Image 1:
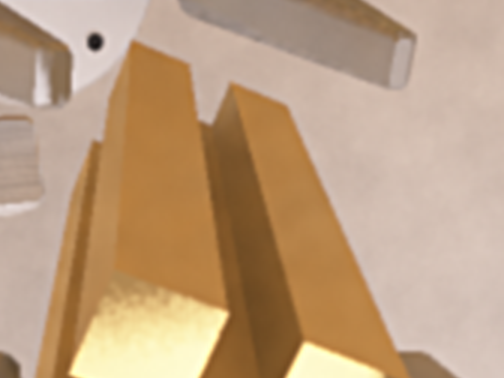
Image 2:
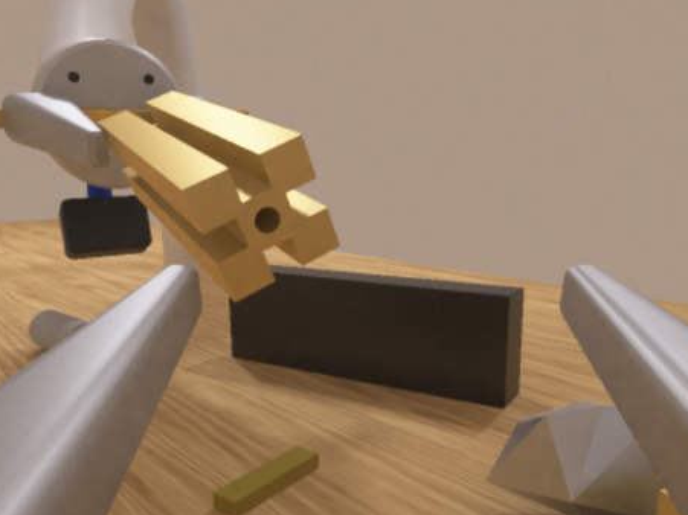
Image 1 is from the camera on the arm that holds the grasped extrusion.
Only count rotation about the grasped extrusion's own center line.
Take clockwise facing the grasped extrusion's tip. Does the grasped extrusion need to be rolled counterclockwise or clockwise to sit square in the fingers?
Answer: clockwise
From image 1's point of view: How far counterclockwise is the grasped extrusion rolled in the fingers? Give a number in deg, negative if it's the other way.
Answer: -22
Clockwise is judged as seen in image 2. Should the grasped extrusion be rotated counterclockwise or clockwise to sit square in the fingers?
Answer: clockwise
